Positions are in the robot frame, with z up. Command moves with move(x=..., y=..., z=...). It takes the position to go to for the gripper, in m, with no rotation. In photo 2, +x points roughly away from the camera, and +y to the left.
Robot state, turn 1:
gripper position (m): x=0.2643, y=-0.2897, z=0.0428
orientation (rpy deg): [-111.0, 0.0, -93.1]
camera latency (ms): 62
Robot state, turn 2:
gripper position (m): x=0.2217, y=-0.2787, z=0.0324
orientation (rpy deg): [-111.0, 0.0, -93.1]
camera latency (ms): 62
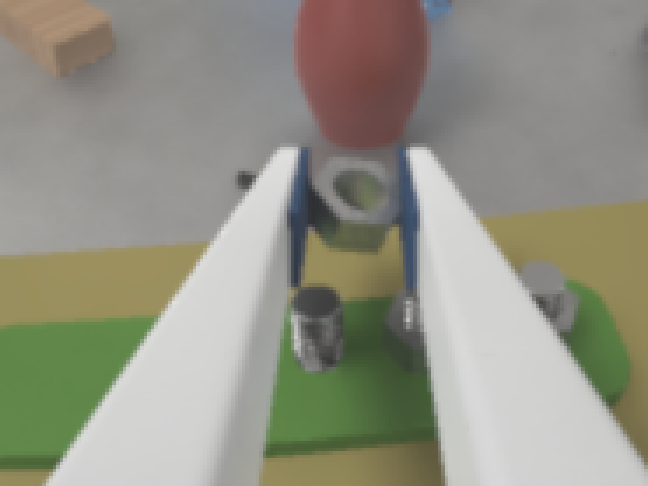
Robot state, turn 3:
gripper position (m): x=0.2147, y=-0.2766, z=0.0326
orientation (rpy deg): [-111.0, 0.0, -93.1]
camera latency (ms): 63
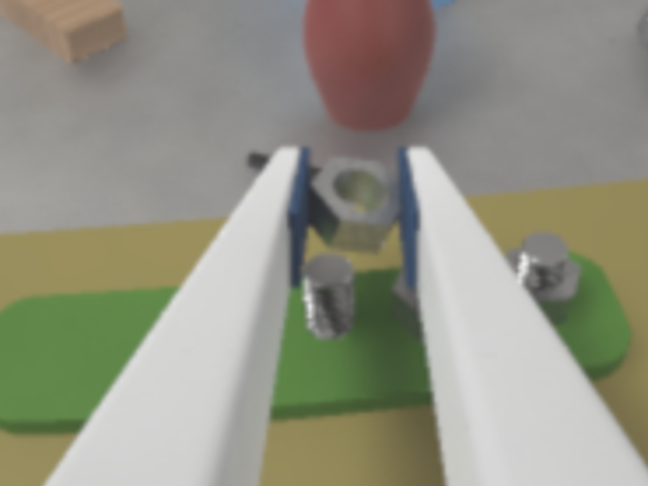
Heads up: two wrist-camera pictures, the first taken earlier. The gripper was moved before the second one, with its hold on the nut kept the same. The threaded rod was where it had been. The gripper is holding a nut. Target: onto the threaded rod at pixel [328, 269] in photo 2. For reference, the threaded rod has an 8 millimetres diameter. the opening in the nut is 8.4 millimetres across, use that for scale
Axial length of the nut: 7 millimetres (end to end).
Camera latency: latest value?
63 ms
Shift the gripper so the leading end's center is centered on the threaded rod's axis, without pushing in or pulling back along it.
move(x=0.2133, y=-0.2735, z=0.0326)
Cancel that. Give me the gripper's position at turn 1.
x=0.2643, y=-0.2897, z=0.0428
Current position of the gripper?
x=0.2147, y=-0.2766, z=0.0326
